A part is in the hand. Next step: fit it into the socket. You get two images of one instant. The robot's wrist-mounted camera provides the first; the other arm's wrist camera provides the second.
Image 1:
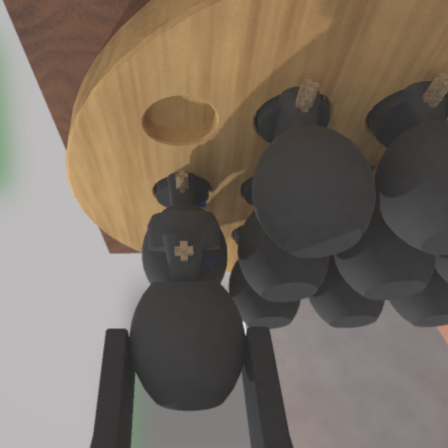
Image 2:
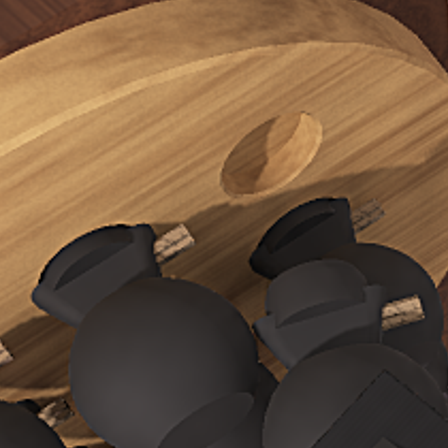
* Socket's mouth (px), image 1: (180, 122)
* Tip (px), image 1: (182, 215)
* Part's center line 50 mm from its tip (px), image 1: (189, 397)
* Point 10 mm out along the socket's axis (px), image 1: (181, 146)
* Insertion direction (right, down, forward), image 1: [0.00, -0.82, 0.57]
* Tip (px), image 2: (312, 282)
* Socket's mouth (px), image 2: (272, 157)
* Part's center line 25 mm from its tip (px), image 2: (344, 390)
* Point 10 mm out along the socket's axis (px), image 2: (297, 191)
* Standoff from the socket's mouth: 30 mm
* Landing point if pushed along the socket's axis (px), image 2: (235, 179)
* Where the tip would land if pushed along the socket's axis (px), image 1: (180, 139)
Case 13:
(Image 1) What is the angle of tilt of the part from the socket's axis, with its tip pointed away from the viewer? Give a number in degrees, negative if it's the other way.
-18
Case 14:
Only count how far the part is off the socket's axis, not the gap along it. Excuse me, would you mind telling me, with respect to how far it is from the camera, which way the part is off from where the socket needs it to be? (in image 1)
Too far from the camera
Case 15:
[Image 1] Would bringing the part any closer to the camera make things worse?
No
